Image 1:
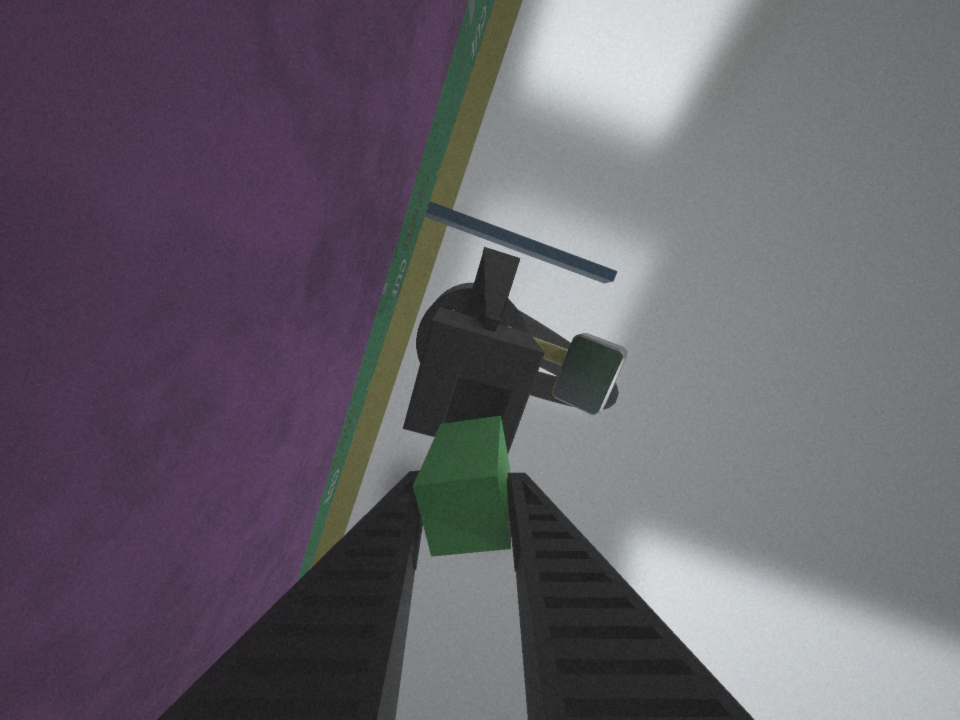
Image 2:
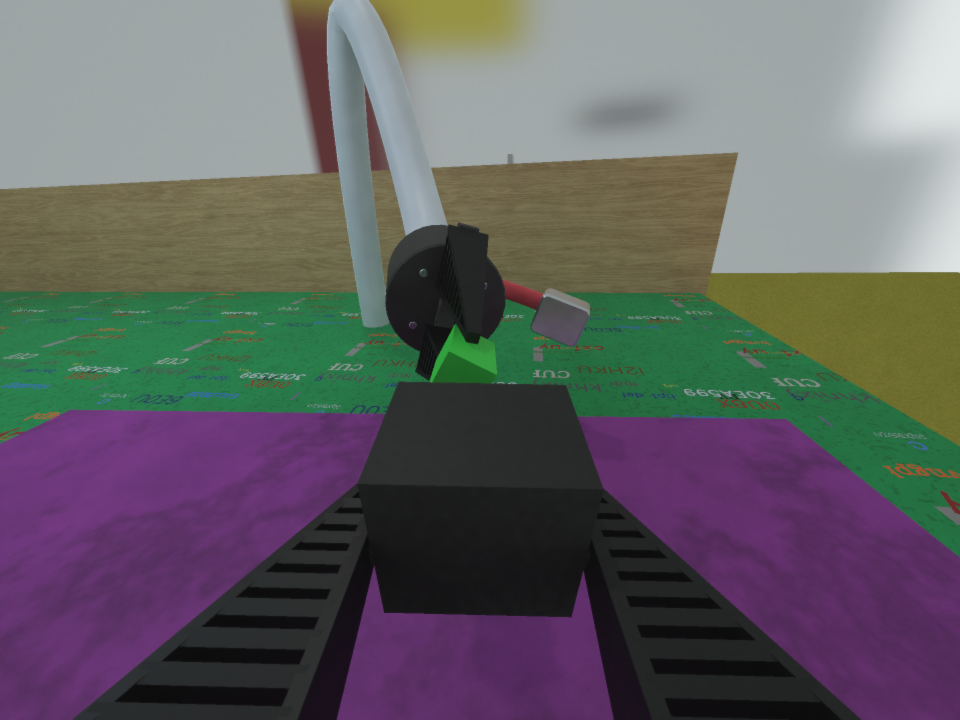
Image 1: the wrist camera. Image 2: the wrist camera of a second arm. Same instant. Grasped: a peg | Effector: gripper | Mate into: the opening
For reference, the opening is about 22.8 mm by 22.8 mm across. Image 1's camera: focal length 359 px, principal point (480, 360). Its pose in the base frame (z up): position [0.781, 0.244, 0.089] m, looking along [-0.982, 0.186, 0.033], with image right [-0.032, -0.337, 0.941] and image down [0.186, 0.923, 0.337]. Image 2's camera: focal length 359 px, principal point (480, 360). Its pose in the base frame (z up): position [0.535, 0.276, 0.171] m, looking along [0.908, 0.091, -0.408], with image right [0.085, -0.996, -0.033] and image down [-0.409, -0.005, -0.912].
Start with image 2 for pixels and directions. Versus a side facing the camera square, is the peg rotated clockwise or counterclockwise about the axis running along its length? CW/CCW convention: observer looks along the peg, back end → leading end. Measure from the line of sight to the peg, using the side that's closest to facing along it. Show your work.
Across its leading end, its midline runs from (436, 373) to (484, 396)
Square to the camera, that would run from (434, 381) to (487, 388)
So it's rolled about 20° counterclockwise
=> counterclockwise
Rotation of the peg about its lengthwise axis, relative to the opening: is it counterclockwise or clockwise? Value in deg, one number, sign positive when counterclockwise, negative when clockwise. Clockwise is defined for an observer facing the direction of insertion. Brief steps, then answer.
Across its leading end, its midline runs from (436, 373) to (484, 396)
Matched to the opening, that would run from (434, 384) to (487, 385)
So it's rolled about 27° counterclockwise
=> +27
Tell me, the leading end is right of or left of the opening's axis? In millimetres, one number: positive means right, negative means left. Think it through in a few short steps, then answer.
Leading end at (460, 384), opening at (463, 432)
Gap along the axis ≈ 29.1 mm
Pushed straight in, it lands at (455, 432)
Its miss has a component of 7.7 px left
Scale that way ≈ 3.02 px/mm
Offset = 7.7 / 3.02 = 2.5 mm
=> -2.5
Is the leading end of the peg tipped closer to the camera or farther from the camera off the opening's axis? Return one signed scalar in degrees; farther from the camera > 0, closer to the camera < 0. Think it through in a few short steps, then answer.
Leading end at (460, 384)
30 mm back along its center line: (464, 356)
If it were straight, that would be at (464, 350)
The difference has a component of 5.5 px farther from the camera
At about 1.85 px/mm, that's 5.5 / 1.85 = 3.0 mm
Its back end leans asin(3.0 / 30) = 6° that way, so its leading end points closer to the camera
=> -6
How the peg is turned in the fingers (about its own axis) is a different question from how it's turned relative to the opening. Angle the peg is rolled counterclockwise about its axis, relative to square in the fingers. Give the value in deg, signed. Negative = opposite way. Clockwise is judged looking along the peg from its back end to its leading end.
+12
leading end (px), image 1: (475, 447)
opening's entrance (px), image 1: (476, 408)
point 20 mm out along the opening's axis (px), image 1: (477, 429)
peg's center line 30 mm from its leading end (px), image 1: (465, 500)
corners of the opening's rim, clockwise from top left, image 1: (458, 376), (510, 391), (494, 437), (444, 424)
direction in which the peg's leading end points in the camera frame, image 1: [0.08, -0.25, 0.97]
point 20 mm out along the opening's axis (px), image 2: (466, 398)
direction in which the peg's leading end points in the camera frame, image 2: [-0.01, 0.39, -0.92]
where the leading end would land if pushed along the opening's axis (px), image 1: (475, 413)
